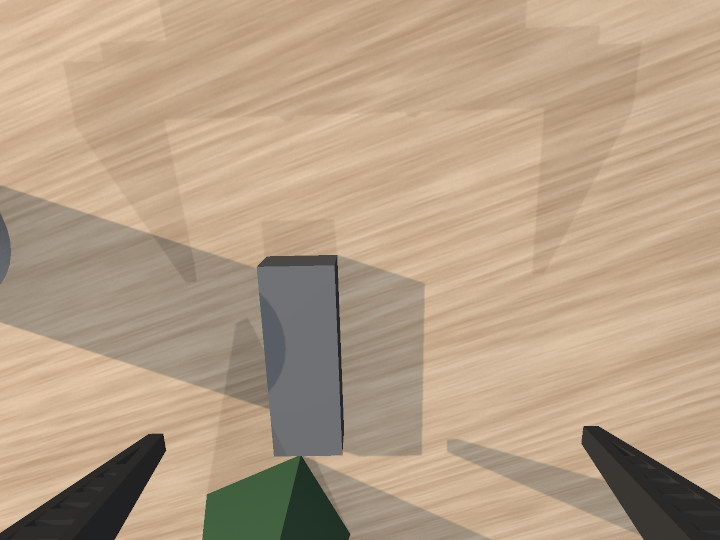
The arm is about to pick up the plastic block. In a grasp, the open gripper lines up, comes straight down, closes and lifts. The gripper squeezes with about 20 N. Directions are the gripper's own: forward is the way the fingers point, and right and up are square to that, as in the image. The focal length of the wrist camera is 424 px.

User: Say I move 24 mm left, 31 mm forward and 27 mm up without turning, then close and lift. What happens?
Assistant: It's held firmly, and lifts cleanly.

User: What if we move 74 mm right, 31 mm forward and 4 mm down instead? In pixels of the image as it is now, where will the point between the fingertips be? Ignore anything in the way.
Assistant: (602, 380)

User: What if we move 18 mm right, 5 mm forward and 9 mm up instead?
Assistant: (441, 394)

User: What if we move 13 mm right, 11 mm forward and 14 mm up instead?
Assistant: (420, 366)
